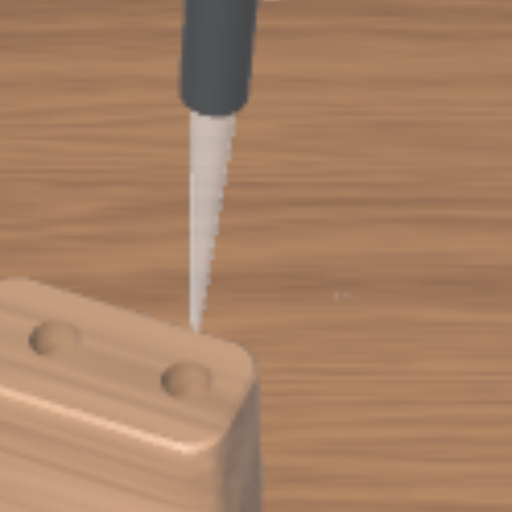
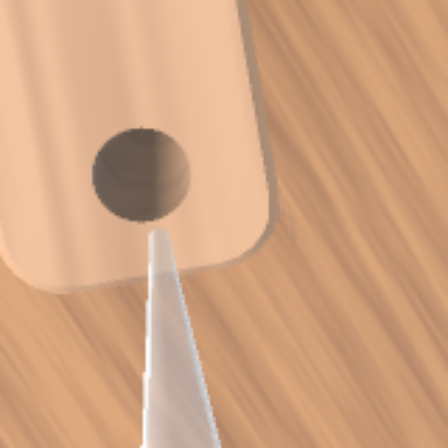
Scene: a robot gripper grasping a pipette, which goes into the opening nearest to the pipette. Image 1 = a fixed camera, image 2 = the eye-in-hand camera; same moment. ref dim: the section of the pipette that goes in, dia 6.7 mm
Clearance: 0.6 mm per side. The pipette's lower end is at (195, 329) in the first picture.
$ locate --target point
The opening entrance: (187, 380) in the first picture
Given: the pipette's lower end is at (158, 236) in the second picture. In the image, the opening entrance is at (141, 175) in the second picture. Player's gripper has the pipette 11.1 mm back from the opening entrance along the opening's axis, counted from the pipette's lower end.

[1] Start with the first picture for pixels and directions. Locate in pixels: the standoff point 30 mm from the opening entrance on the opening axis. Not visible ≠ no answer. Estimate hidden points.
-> (178, 244)
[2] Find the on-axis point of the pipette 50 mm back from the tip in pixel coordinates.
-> (214, 85)
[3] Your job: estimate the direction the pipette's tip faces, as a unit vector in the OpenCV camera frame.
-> [-0.14, 0.58, 0.80]
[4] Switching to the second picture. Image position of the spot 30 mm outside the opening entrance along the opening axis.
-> (140, 315)
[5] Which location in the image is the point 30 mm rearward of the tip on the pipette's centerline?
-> (179, 433)
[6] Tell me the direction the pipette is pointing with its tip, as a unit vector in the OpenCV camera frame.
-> [-0.06, -0.34, 0.94]
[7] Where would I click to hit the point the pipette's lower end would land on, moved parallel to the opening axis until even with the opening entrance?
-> (158, 189)
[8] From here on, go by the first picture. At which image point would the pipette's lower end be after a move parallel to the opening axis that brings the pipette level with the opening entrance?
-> (198, 377)
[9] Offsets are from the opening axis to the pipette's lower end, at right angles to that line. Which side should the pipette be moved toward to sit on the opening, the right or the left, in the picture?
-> left
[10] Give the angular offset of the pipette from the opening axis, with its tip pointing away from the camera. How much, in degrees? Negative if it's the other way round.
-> 1
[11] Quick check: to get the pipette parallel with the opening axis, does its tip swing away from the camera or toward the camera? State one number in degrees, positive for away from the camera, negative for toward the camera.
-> -1
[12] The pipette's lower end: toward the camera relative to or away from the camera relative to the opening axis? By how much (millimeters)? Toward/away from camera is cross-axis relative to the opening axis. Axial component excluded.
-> 0 mm
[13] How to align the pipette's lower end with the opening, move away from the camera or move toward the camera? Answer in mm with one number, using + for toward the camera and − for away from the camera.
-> 0
